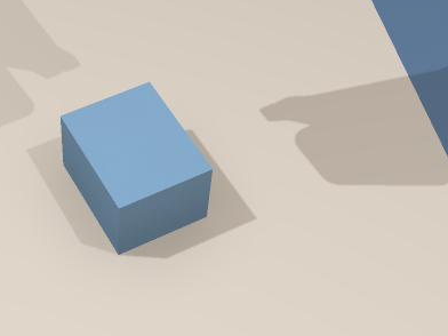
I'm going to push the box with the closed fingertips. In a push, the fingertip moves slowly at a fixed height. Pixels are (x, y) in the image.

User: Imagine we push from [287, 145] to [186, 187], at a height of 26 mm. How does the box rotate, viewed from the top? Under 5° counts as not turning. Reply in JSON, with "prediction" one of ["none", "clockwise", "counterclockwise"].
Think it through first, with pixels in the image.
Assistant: In the image, it goes mostly left.
The center of mass is at [134, 166]. Projected to the push's height, it's at [134, 159].
The push's line passes below the center of mass.
Pushing left, below the center of mass, turns it clockwise.
Answer: {"prediction": "clockwise"}
